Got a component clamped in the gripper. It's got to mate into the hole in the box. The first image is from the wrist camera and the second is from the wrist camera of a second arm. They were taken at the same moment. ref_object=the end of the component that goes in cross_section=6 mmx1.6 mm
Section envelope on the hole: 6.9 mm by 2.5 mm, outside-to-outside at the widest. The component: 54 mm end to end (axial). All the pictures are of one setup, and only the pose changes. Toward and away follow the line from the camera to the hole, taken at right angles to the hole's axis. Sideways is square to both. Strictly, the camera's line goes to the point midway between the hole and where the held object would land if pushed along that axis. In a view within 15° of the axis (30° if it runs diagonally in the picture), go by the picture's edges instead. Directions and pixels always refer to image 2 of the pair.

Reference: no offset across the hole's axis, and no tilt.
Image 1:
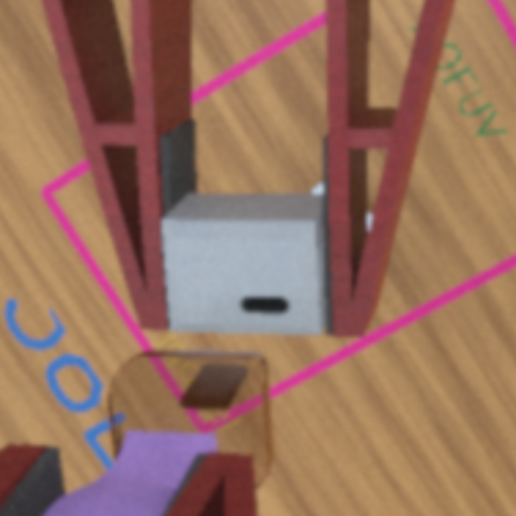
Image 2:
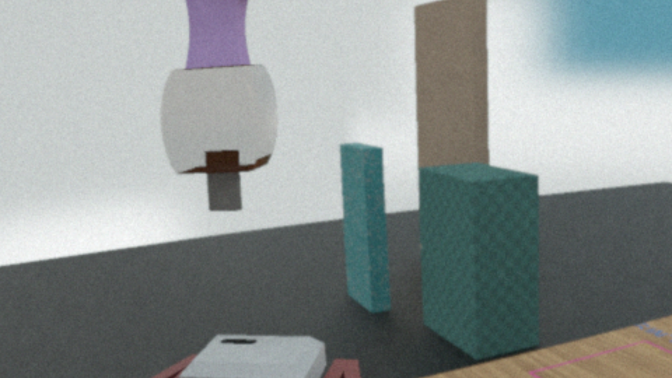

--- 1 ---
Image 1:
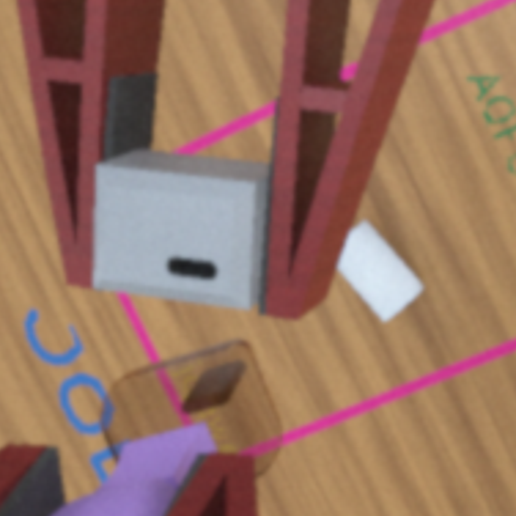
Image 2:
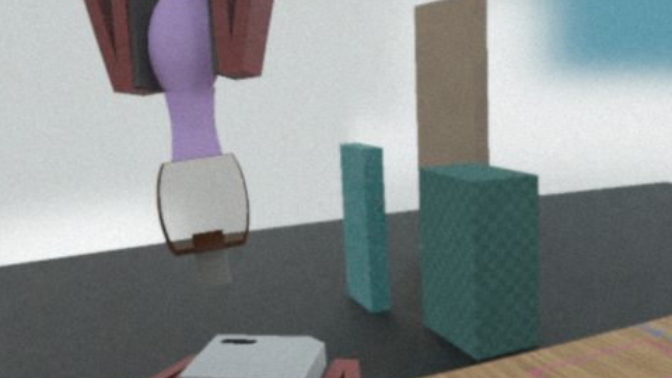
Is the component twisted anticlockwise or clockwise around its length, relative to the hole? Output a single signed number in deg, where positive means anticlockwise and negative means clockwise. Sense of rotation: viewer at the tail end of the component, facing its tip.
22
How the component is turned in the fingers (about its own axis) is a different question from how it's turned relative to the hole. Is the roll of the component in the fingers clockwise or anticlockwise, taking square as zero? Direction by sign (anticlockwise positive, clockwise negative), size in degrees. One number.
18
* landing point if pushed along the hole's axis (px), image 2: (220, 321)

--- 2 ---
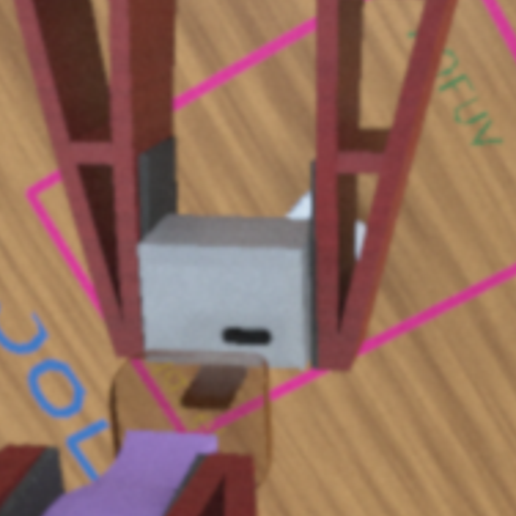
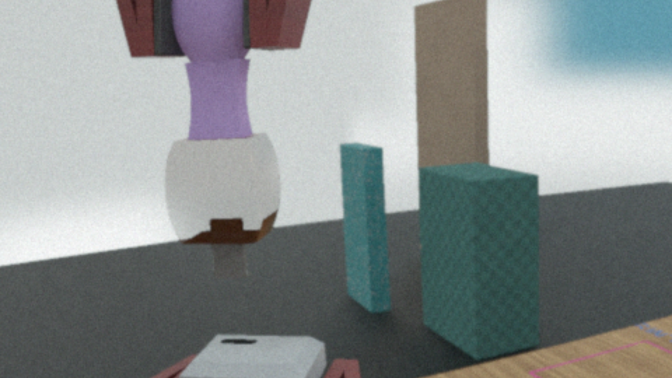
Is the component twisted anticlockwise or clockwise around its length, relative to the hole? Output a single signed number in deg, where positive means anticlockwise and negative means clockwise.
0
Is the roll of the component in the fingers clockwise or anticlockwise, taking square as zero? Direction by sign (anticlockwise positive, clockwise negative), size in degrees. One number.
-1
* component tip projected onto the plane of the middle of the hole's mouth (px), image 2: (238, 341)

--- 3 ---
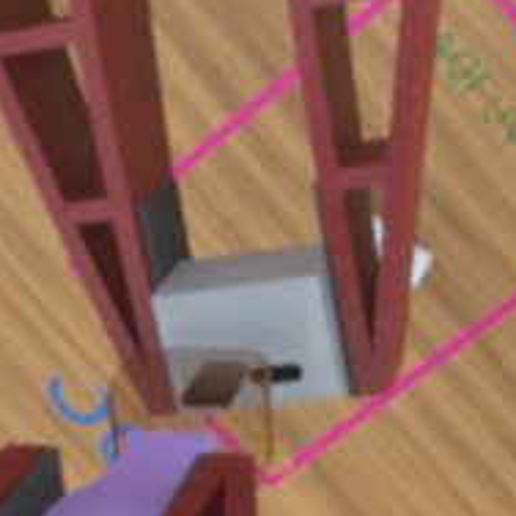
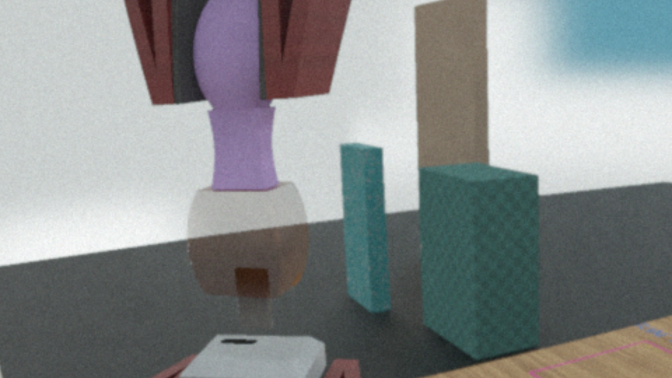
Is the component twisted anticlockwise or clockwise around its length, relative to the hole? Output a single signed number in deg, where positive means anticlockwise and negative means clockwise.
-8
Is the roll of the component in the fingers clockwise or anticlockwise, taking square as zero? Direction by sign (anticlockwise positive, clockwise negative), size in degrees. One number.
0
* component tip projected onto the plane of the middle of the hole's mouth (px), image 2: (259, 349)

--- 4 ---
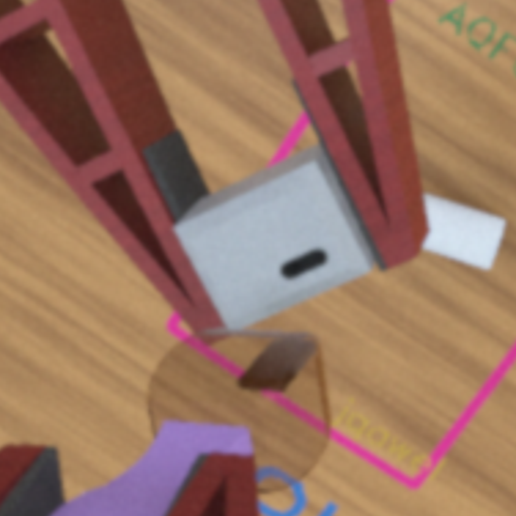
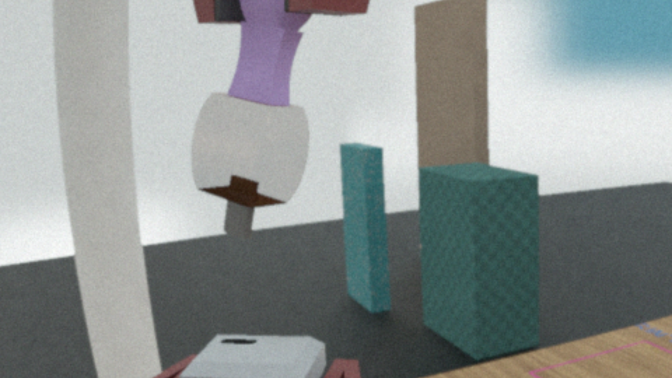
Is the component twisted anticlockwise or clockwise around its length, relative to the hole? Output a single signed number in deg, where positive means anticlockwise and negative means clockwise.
-22
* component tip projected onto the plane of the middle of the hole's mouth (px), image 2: (246, 332)

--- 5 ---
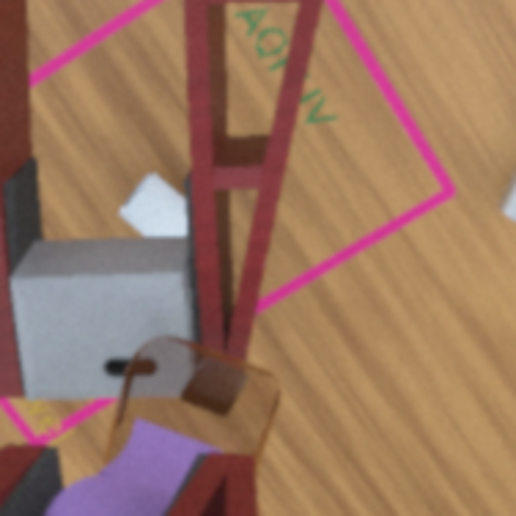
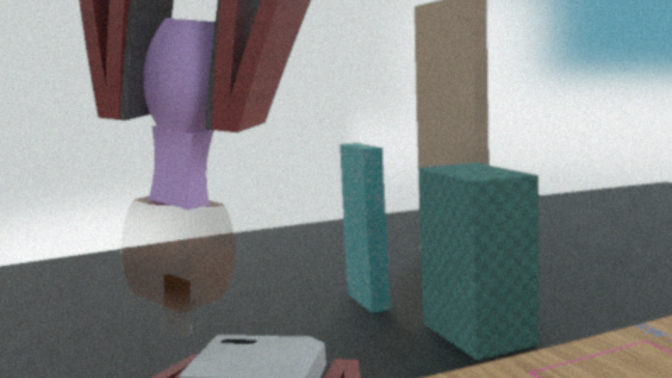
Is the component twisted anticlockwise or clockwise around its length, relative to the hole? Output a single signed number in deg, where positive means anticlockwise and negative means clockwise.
-20
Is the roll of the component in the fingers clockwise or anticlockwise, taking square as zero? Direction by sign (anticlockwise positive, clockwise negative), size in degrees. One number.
-20
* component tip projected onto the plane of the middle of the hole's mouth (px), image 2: (178, 339)
